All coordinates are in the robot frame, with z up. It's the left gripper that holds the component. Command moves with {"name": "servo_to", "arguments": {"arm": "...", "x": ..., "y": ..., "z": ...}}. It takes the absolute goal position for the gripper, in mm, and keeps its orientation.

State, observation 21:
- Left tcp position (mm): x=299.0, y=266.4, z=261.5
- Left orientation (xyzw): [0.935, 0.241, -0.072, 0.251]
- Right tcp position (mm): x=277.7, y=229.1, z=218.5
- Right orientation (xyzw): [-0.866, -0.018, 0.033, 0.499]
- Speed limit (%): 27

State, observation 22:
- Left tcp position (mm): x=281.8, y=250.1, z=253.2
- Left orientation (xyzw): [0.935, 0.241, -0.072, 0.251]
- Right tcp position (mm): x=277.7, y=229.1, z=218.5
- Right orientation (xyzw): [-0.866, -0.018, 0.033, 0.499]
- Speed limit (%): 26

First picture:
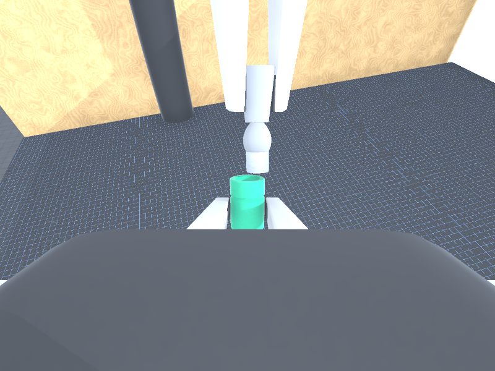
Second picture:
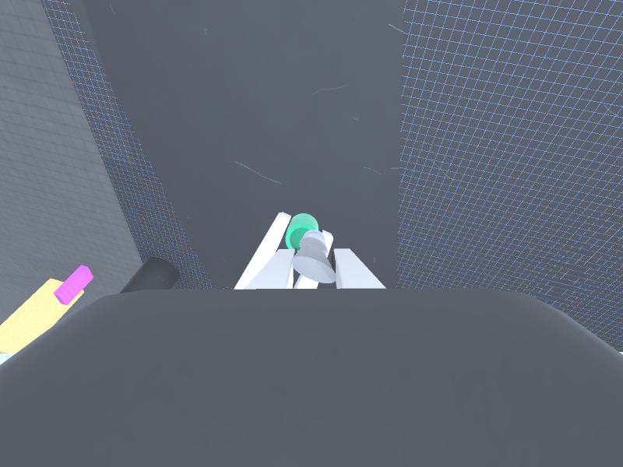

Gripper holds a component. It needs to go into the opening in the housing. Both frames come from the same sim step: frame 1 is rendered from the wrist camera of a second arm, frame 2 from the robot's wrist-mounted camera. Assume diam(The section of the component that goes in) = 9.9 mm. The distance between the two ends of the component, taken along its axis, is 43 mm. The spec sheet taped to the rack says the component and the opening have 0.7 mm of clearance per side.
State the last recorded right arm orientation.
[-0.866, -0.018, 0.033, 0.499]
